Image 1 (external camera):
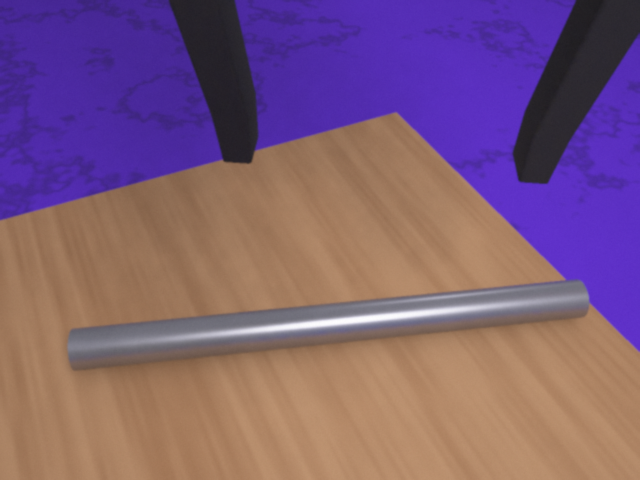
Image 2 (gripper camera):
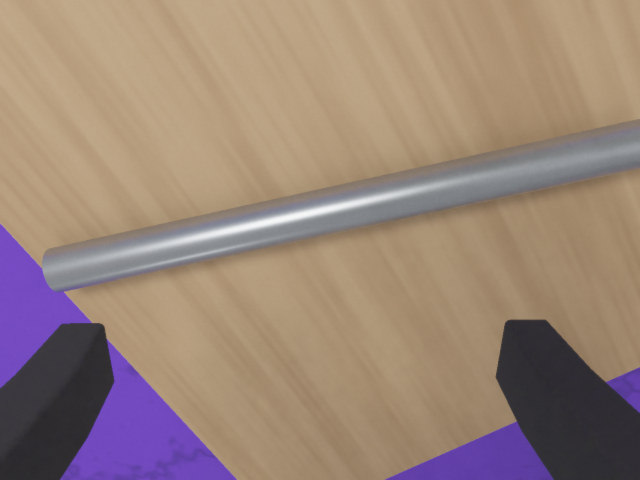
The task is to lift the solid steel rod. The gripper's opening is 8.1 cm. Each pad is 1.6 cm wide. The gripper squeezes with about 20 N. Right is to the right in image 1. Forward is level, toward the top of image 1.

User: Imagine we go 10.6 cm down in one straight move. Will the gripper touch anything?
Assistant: Yes.
